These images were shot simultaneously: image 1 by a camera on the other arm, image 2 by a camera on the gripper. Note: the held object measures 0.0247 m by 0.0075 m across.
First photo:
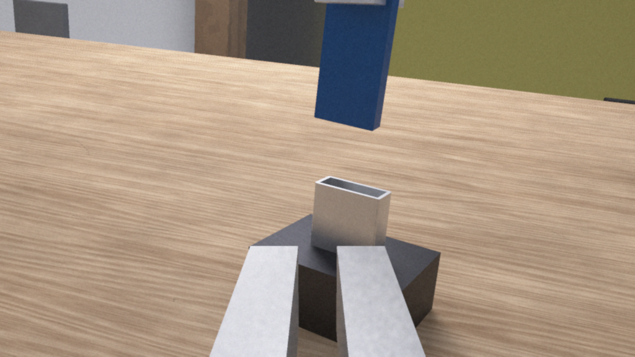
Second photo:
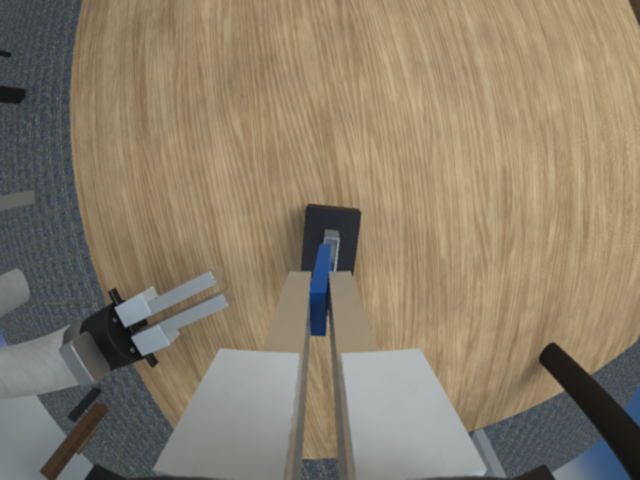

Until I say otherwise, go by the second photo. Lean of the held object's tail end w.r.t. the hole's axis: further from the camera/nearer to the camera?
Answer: further
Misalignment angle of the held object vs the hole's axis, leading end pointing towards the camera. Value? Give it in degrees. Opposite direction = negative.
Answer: 3.0
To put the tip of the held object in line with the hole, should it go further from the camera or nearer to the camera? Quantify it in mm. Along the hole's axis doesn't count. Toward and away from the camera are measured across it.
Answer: further, 4.1 mm
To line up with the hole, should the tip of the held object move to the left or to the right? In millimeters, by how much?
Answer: right, 3.3 mm
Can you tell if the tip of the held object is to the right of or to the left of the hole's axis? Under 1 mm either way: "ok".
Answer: left
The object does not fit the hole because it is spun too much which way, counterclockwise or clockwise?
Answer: counterclockwise
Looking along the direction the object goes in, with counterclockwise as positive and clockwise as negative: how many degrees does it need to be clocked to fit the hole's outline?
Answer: -5.5°
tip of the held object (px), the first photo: [346, 122]
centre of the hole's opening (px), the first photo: [353, 187]
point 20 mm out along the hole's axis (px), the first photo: [357, 139]
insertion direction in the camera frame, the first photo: [-0.08, 0.95, 0.31]
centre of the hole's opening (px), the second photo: [330, 255]
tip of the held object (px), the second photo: [325, 260]
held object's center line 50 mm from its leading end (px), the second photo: [320, 295]
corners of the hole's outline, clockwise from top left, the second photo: [326, 238], [337, 239], [334, 271], [322, 270]
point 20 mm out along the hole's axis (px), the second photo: [330, 263]
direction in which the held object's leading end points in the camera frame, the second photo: [0.07, -0.29, 0.95]
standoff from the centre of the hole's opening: 26.5 mm
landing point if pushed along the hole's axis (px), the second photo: [325, 250]
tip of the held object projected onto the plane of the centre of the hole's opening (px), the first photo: [340, 187]
